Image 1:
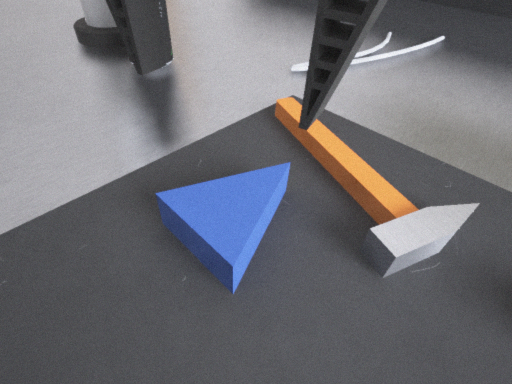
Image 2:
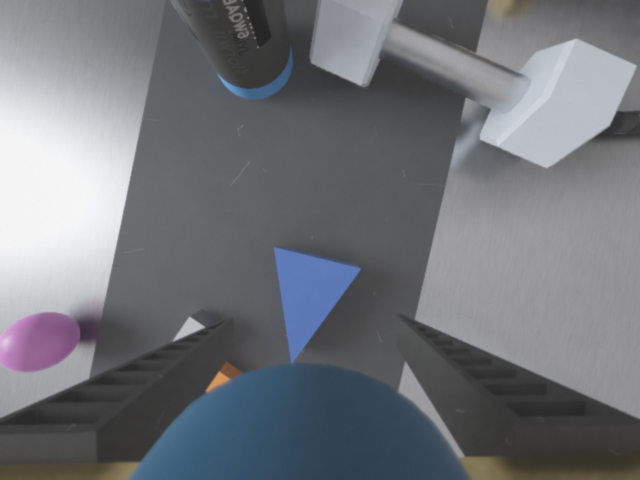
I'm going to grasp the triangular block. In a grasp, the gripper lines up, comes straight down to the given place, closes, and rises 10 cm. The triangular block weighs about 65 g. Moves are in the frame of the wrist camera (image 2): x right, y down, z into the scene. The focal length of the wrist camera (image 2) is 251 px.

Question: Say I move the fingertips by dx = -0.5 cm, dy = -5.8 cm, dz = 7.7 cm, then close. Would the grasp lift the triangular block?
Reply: No

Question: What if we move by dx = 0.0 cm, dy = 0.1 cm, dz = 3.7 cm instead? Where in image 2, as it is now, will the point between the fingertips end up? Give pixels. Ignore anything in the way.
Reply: (315, 312)

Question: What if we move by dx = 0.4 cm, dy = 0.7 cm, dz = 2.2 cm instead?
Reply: (321, 330)
